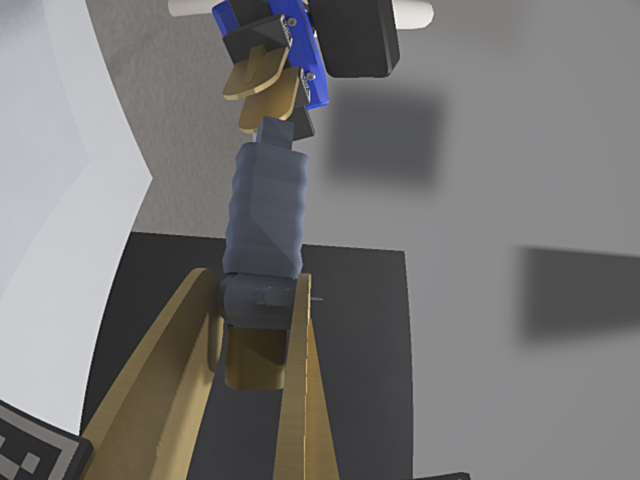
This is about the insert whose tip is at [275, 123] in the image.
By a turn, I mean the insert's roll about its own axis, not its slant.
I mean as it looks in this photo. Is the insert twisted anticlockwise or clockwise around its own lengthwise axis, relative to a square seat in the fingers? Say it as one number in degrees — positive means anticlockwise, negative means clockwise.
-26

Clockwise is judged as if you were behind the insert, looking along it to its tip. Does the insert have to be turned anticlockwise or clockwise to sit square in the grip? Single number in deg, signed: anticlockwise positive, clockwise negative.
26

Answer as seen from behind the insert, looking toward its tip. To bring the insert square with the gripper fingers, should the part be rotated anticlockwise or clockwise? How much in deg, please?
26 deg anticlockwise

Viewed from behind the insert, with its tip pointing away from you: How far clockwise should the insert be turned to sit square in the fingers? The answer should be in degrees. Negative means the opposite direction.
-26
